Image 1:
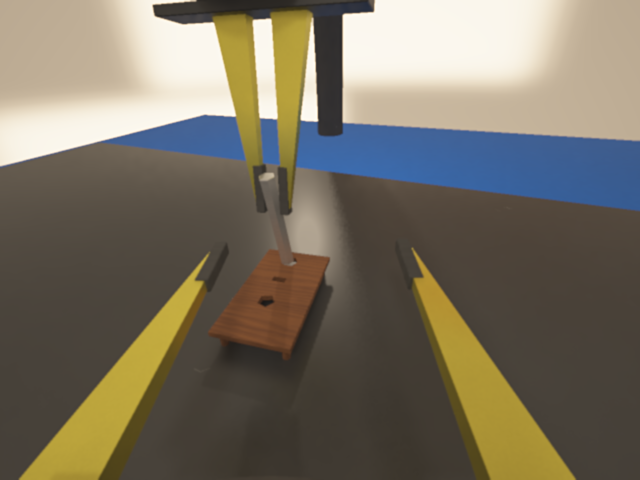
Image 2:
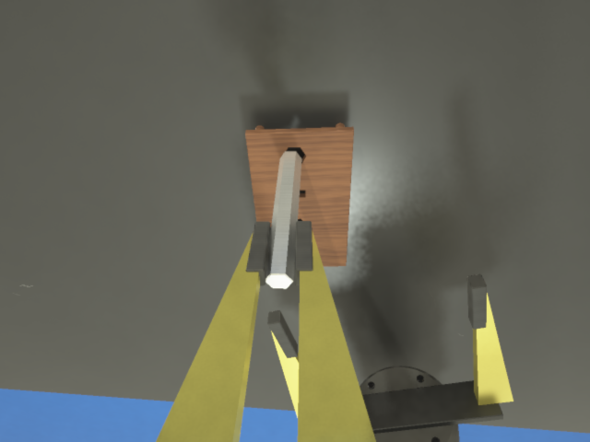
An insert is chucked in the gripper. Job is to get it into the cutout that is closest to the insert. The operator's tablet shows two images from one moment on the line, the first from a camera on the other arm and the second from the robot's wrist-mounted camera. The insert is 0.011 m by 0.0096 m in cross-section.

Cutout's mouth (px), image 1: [289, 261]
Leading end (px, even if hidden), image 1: [287, 260]
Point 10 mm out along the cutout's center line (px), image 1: [288, 250]
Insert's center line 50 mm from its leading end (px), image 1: [274, 207]
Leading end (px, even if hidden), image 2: [290, 158]
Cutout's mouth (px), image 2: [294, 156]
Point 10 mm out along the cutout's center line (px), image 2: [294, 166]
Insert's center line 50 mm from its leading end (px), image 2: [283, 233]
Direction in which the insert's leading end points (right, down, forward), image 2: [0.06, -0.74, 0.68]
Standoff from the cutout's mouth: 0.9 mm
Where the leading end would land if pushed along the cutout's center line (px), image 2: [290, 157]
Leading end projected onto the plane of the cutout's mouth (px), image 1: [287, 261]

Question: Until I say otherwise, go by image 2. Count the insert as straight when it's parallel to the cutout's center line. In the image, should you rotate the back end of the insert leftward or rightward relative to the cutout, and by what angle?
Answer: Rightward, 2°

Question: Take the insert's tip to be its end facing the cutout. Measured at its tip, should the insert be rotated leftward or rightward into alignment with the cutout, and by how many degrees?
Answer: Leftward, 2°

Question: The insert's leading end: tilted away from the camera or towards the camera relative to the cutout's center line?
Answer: Towards

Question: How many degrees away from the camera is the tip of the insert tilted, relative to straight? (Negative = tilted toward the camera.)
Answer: -9°

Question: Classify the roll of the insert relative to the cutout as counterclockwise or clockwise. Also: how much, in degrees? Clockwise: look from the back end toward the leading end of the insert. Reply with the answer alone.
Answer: 0°

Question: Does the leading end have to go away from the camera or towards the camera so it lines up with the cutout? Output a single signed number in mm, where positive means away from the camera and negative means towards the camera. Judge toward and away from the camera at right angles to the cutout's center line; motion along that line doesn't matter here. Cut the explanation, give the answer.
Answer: -0.7

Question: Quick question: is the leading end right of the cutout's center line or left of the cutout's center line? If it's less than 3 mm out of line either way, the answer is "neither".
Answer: neither

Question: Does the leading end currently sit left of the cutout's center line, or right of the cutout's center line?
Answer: Left

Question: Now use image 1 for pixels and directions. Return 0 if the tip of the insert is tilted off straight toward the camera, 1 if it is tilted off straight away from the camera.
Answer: 1

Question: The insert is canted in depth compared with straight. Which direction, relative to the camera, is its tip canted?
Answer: Away from the camera
